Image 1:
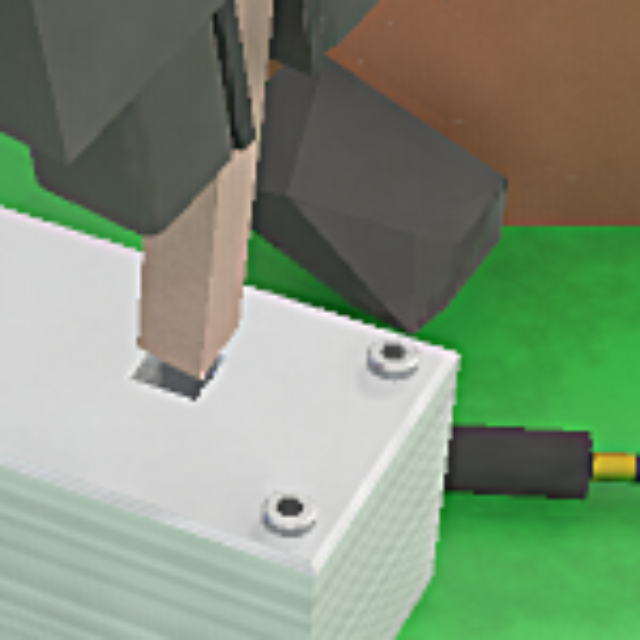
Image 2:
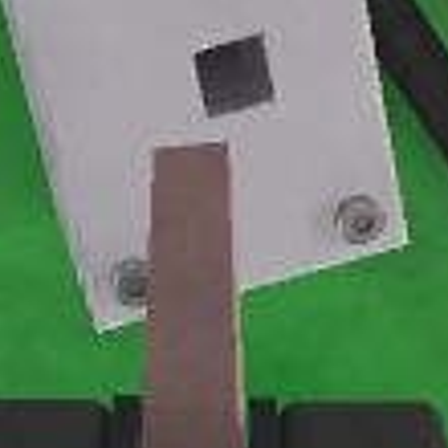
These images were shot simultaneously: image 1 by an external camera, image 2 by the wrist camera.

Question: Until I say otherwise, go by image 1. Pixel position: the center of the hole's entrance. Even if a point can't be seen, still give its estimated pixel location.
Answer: [177, 365]
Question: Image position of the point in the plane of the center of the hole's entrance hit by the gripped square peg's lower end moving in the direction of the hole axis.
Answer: [184, 425]
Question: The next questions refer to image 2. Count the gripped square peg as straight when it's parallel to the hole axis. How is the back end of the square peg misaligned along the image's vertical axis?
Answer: Tilted down
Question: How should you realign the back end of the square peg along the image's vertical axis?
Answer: Tilt it up
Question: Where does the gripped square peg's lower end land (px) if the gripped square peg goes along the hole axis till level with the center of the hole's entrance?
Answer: [171, 136]
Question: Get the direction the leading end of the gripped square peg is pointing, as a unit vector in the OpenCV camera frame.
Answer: [0.04, -0.49, 0.87]
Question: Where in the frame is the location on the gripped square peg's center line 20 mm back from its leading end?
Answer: [194, 289]
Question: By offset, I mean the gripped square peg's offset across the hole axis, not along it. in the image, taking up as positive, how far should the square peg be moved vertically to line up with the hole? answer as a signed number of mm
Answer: +6.5 mm
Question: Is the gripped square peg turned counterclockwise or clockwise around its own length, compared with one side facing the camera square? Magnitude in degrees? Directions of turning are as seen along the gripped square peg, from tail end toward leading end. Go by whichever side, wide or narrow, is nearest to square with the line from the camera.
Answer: 6 degrees counterclockwise
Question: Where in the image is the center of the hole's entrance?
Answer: [234, 76]
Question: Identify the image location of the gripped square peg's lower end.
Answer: [194, 176]
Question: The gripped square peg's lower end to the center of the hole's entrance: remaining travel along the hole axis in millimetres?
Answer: 12.6 mm
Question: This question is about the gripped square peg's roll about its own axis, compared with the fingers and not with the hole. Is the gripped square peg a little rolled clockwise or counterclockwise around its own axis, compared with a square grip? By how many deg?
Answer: 6 degrees counterclockwise
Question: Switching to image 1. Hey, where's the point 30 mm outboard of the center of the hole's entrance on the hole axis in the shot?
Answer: [186, 145]
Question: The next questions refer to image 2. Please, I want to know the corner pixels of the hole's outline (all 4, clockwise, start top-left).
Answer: [192, 52], [262, 34], [275, 100], [207, 119]
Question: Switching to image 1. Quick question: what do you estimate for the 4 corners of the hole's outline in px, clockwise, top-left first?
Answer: [161, 332], [226, 354], [194, 398], [129, 376]
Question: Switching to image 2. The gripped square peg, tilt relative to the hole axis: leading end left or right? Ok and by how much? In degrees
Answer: 11 degrees right
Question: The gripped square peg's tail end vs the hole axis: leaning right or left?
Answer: Left
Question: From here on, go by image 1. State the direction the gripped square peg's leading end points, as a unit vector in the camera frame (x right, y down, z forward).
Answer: [0.06, 0.44, 0.90]
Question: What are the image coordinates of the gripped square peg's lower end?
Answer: [188, 336]
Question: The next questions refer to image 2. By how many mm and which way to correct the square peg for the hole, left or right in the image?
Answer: 7.0 mm right
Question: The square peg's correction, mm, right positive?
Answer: 7.0 mm
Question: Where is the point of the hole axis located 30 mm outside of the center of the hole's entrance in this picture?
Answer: [308, 172]
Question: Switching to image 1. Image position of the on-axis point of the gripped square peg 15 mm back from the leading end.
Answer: [194, 254]
